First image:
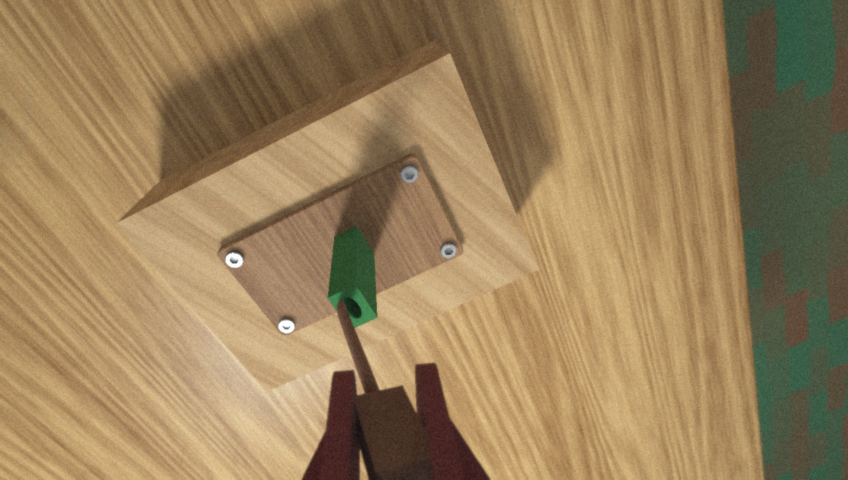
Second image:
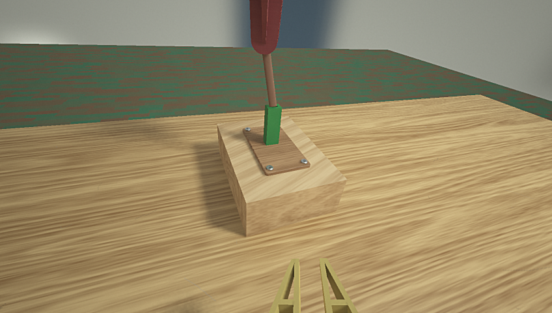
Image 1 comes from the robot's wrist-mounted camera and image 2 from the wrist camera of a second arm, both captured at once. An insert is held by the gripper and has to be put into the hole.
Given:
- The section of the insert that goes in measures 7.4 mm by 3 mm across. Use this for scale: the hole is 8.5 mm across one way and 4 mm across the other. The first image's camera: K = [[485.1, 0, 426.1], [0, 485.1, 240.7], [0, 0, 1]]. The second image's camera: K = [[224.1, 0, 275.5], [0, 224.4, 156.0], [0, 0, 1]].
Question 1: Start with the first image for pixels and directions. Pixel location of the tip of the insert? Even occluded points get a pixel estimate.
(341, 310)
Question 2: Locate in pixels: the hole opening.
(352, 308)
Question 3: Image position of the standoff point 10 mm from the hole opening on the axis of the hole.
(352, 327)
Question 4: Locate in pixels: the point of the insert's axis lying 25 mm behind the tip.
(355, 346)
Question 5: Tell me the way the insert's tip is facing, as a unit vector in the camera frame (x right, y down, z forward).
[-0.31, -0.25, 0.92]
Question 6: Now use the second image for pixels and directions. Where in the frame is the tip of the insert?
(273, 106)
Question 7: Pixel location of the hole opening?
(273, 106)
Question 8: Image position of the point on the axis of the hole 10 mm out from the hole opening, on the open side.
(274, 96)
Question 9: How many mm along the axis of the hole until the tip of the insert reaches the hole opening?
1.3 mm
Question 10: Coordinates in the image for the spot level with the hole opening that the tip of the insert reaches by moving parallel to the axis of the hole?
(272, 107)
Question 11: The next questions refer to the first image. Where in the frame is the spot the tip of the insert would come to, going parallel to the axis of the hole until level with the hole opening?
(341, 308)
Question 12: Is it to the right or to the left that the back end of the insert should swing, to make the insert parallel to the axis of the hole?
Left
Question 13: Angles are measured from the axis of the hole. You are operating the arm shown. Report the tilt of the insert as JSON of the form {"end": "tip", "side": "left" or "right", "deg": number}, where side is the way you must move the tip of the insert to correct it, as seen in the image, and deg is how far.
{"end": "tip", "side": "right", "deg": 10}
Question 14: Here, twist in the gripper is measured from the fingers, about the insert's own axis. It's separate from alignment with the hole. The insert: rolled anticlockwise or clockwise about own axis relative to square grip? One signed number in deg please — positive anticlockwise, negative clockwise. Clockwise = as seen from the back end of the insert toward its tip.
+1
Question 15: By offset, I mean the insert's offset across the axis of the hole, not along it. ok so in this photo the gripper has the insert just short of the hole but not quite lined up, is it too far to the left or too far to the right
too far to the left
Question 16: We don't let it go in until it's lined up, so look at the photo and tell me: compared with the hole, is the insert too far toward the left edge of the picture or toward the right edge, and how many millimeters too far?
Toward the left edge, 3.5 mm
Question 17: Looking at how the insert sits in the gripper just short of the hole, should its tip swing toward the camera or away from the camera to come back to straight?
Its tip should swing 13° toward the camera.
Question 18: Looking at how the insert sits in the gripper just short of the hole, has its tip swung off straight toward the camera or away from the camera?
Its tip has swung 13° away from the camera.
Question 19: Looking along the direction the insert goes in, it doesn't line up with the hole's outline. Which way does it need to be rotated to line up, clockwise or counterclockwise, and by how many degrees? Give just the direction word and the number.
counterclockwise 24
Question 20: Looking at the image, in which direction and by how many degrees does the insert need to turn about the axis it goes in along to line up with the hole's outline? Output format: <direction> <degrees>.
counterclockwise 24
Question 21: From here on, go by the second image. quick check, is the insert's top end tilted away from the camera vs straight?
yes
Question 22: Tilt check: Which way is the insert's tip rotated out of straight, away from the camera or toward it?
The tip is rotated 12° toward the camera.
